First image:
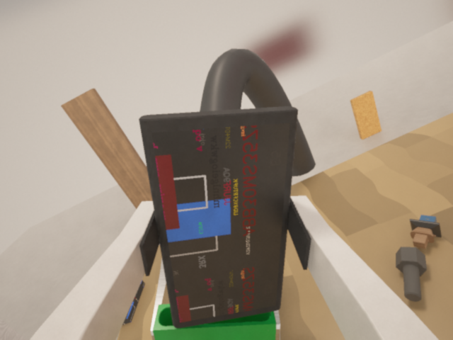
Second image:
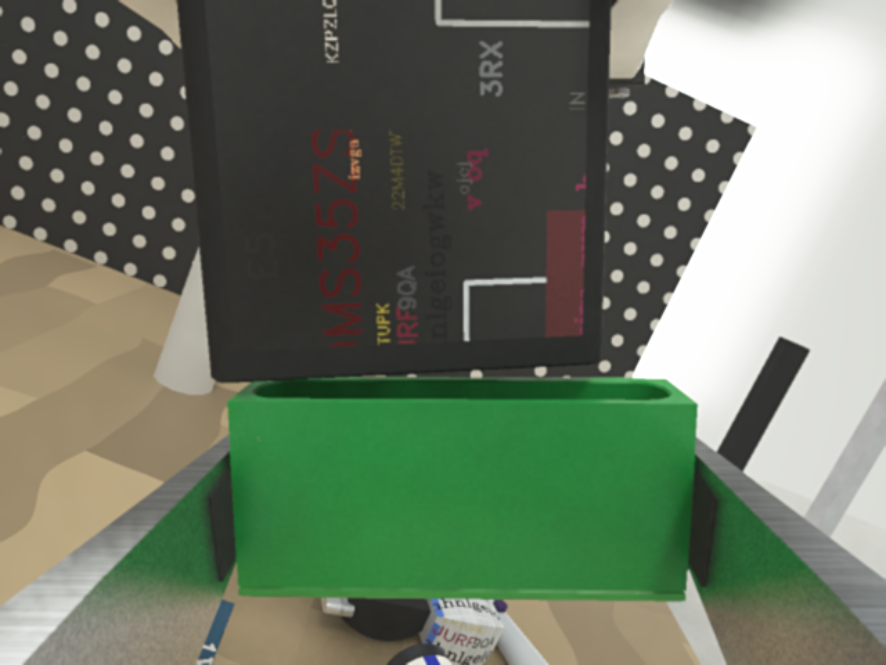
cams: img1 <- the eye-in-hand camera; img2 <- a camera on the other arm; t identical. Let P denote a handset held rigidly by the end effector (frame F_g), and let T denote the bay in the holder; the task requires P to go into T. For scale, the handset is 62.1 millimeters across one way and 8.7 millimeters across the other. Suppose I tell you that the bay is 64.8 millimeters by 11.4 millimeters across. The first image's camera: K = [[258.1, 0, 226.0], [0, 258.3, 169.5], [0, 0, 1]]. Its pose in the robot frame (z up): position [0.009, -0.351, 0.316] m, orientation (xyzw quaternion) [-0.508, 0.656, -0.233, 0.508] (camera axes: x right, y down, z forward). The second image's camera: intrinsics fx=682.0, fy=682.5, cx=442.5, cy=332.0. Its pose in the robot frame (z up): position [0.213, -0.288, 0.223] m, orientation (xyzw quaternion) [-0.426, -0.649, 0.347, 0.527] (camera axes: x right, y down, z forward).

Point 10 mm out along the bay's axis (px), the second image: (460, 326)
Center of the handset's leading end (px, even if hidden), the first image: (228, 312)
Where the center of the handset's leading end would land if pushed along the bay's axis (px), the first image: (228, 316)

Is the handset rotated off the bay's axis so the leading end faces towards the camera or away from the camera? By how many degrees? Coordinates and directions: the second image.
Away, 2°

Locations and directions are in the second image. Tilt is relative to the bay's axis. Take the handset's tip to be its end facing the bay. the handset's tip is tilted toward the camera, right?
no
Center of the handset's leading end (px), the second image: (411, 367)

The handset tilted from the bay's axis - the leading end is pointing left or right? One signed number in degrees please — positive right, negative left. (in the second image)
1

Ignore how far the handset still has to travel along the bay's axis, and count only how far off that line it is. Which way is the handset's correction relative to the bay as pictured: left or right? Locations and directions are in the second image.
Right

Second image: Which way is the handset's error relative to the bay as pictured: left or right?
Left

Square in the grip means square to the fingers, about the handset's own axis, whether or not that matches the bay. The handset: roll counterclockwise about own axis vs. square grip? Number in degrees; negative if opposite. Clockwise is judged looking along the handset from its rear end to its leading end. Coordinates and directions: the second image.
8
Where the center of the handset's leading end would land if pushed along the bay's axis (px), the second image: (412, 385)
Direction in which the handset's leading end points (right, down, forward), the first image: [0.03, 0.91, 0.41]
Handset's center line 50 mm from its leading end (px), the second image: (402, 35)

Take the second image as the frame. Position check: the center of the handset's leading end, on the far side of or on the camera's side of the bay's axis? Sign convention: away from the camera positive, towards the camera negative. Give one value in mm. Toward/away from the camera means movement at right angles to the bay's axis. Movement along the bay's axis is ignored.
2.3

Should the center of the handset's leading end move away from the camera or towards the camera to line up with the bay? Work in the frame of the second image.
Towards
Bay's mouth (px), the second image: (460, 389)
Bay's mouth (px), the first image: (214, 313)

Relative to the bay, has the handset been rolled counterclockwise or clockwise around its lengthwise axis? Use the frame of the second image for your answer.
Counterclockwise
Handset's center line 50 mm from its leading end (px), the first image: (225, 243)
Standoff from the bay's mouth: 3.0 mm
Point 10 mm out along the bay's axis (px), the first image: (213, 302)
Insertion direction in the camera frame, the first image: [0.04, 0.90, 0.44]
